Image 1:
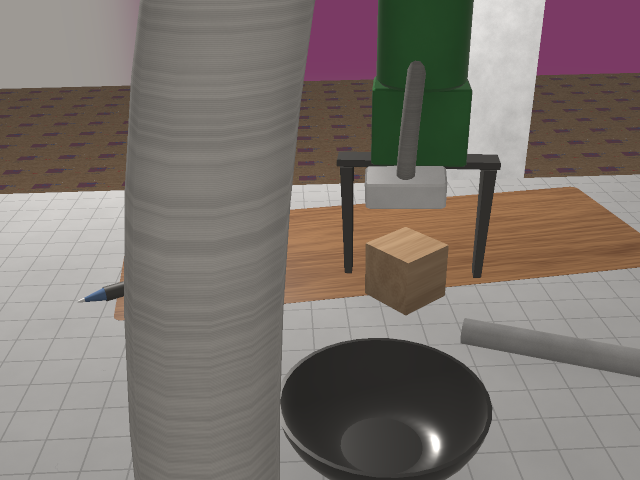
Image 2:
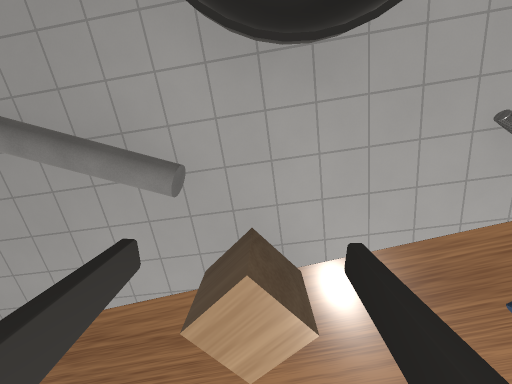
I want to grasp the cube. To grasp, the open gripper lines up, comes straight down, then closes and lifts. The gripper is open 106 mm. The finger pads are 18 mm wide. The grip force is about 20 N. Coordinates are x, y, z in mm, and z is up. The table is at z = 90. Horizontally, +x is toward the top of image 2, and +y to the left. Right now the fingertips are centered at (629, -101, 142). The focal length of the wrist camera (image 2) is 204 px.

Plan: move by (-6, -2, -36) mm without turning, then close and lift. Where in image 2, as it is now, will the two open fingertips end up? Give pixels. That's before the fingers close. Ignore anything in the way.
(173, 231) and (327, 234)

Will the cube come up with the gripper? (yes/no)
no

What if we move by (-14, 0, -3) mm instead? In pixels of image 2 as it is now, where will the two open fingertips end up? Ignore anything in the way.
(146, 272) and (341, 277)

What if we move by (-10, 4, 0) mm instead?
(134, 269) and (335, 273)

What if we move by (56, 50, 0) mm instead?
(9, 140) and (244, 142)

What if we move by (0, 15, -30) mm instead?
(142, 226) and (303, 229)

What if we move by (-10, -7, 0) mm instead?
(154, 269) and (357, 274)

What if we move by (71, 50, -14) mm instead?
(34, 110) and (246, 110)
